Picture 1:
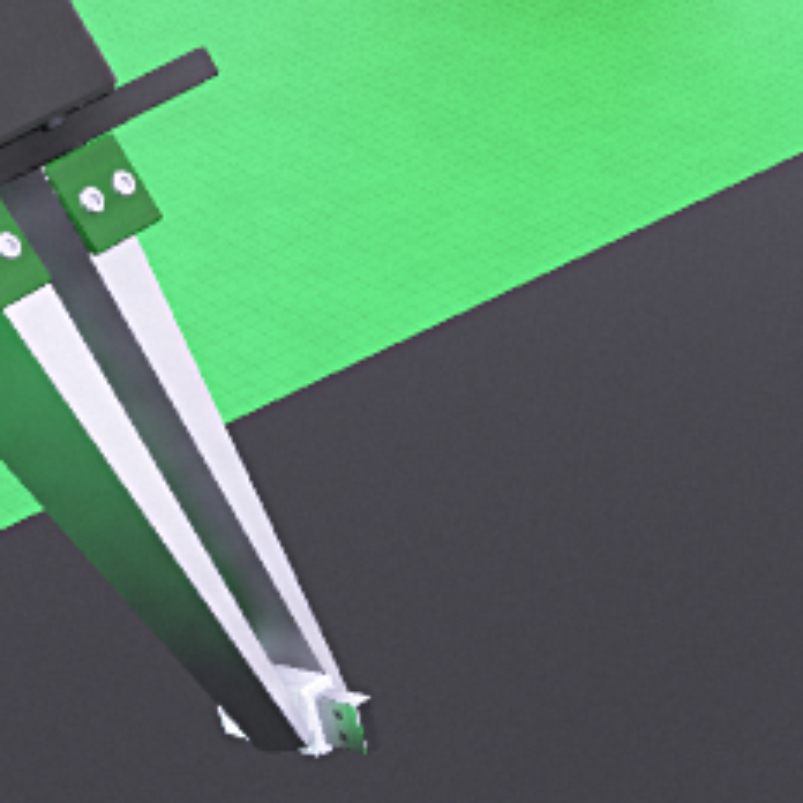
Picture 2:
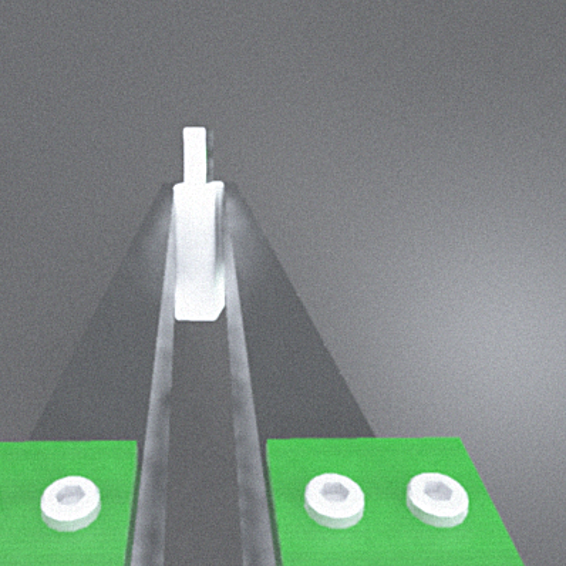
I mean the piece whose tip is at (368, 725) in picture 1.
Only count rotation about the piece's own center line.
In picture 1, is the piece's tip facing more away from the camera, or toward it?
toward
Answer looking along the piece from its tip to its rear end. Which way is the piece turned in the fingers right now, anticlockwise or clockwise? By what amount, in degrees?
clockwise, 9 deg
